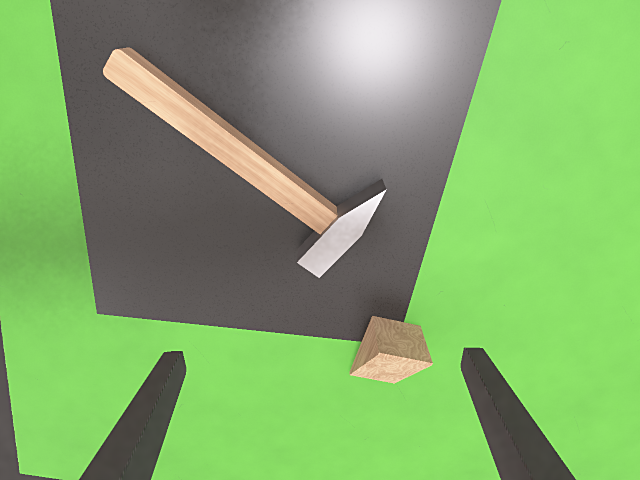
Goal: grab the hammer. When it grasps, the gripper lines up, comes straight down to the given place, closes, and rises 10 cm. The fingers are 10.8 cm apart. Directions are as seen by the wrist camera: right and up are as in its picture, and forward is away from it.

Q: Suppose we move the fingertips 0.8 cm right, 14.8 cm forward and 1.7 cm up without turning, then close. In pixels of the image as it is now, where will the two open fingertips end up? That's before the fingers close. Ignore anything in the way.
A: (260, 279) and (403, 277)

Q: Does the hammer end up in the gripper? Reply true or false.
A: false
